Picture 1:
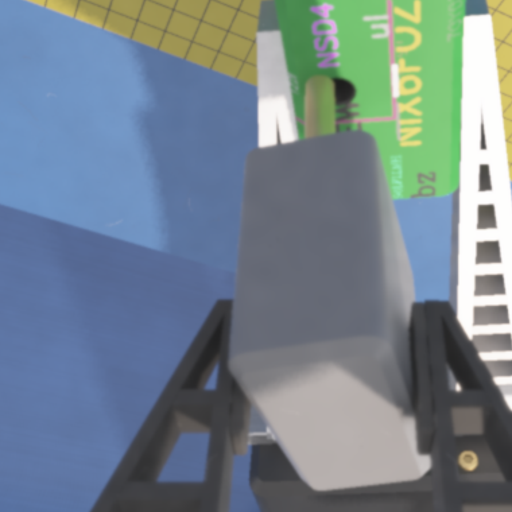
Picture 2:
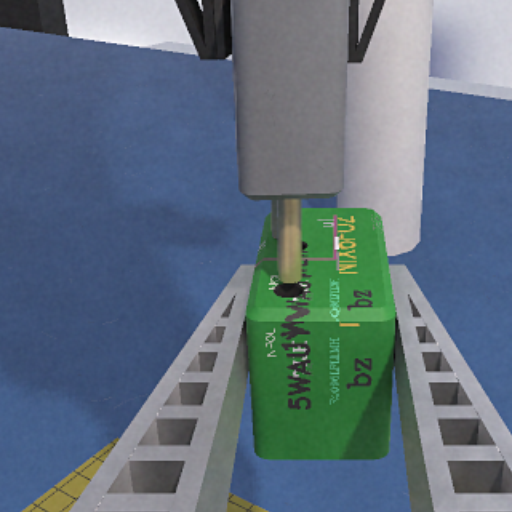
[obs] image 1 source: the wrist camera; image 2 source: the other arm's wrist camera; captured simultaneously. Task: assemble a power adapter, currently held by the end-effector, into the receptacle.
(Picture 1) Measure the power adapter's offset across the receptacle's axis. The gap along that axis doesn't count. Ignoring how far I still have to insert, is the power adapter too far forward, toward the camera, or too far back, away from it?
It's too far forward.
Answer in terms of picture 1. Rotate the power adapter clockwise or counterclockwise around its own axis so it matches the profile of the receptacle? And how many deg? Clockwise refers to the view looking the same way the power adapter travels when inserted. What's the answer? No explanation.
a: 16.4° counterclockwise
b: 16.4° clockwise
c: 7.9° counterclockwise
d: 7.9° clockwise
d
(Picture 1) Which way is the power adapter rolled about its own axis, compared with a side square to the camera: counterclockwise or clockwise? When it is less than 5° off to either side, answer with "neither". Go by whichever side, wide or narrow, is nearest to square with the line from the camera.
Counterclockwise
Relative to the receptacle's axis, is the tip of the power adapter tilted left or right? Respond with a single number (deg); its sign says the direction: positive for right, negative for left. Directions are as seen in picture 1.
-1.2
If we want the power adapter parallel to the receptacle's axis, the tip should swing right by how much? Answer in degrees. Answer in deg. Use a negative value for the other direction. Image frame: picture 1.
1.2
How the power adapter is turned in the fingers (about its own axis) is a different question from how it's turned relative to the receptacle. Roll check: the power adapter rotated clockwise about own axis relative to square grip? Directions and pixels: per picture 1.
No
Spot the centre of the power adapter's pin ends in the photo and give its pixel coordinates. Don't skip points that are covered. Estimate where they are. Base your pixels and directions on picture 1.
(334, 129)
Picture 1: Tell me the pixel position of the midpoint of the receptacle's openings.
(343, 136)
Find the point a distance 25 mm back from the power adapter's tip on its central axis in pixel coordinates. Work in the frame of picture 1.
(337, 249)
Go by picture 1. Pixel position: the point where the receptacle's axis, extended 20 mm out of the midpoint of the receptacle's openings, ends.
(343, 229)
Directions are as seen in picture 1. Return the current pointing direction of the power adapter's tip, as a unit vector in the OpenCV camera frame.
[-0.03, -0.76, 0.65]
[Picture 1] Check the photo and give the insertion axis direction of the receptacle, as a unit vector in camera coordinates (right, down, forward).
[-0.01, -0.76, 0.65]
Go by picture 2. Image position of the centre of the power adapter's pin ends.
(285, 257)
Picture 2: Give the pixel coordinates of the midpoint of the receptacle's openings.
(291, 266)
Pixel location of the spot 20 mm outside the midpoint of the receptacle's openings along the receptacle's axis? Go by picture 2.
(288, 169)
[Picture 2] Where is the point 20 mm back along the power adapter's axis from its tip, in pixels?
(284, 161)
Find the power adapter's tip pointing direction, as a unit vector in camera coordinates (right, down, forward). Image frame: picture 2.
[-0.02, 0.89, 0.45]
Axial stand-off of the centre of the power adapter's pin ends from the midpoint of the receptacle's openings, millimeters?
0.8 mm
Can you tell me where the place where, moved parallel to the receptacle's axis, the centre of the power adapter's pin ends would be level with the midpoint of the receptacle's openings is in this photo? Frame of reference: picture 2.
(285, 260)
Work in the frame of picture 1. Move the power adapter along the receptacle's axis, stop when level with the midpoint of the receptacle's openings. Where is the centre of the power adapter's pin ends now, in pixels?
(334, 126)
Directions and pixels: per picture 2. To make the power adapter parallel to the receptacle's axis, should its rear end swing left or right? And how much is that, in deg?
1.2° left
